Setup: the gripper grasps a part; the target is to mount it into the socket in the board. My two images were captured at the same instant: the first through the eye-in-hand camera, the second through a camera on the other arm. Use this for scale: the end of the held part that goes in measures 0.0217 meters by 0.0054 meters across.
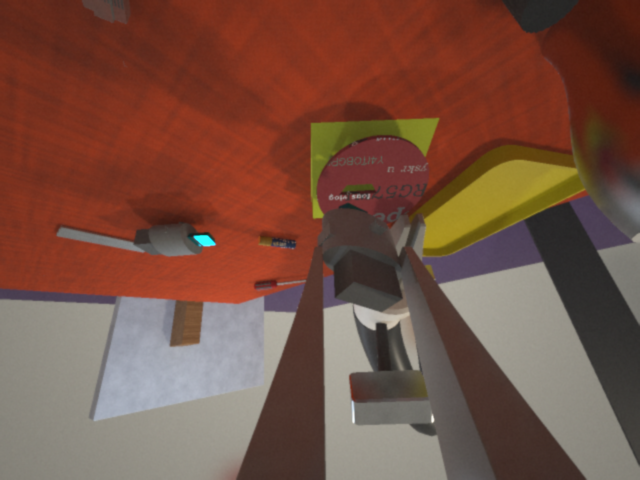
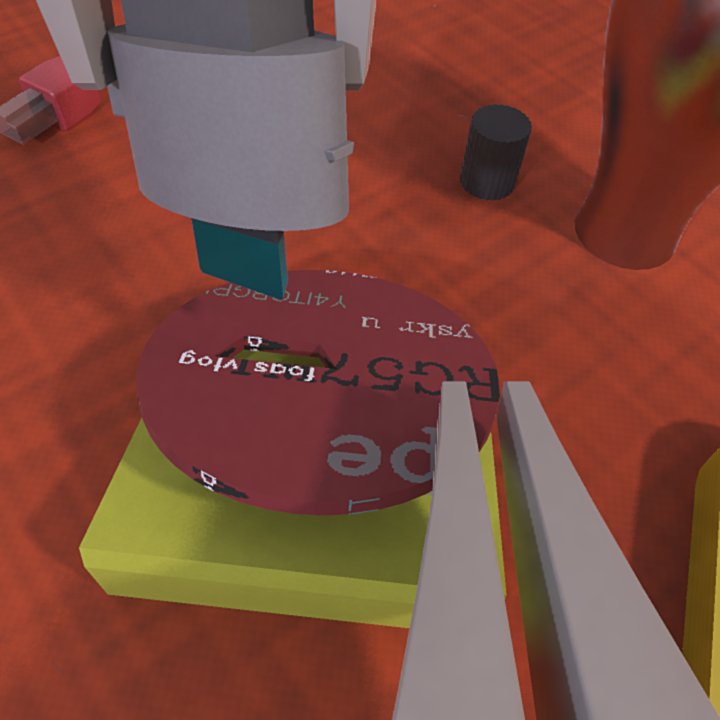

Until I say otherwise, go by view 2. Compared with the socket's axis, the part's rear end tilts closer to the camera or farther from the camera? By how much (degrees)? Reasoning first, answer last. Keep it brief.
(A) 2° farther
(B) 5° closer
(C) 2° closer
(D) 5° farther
If it were straight, the part would be seen about 58° from end-on
It's seen about 63° from end-on
Its rear end leans 63 - 58 = 5° farther from the camera, so its tip points closer to the camera
So: D
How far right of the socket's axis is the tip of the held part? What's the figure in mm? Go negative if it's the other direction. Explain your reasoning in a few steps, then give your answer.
Tip at (249, 280), socket at (278, 351)
Gap along the axis ≈ 17.8 mm
Pushed straight in, it lands at (251, 352)
Its miss has a component of 26.6 px left
Scale that way ≈ 4.73 px/mm
Offset = 26.6 / 4.73 = 5.6 mm
So: -5.6
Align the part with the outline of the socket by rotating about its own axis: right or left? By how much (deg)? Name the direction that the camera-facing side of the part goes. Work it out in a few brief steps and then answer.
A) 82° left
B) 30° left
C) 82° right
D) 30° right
Across its tip, its midline runs from (212, 268) to (289, 294)
Matched to the socket, that would run from (199, 279) to (300, 282)
So it's rolled about 30° left
So: D
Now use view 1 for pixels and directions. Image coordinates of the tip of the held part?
(355, 209)
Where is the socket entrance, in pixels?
(358, 189)
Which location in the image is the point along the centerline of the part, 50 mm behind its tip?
(365, 276)
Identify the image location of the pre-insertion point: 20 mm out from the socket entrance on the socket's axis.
(364, 209)
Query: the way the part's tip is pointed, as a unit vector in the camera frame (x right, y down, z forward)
[0.00, -0.72, 0.69]
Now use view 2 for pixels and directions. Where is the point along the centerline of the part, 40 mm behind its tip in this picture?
(223, 64)
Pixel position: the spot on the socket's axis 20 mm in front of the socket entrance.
(278, 270)
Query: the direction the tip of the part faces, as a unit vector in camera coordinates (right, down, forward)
[0.02, 0.82, 0.57]
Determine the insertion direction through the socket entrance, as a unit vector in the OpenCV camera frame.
[-0.07, 0.78, 0.62]
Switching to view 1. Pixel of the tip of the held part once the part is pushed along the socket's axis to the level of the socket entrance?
(350, 191)
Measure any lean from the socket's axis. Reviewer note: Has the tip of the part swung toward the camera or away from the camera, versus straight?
The tip has swung 5° away from the camera.
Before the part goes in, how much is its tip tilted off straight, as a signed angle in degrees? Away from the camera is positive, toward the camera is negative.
+5°
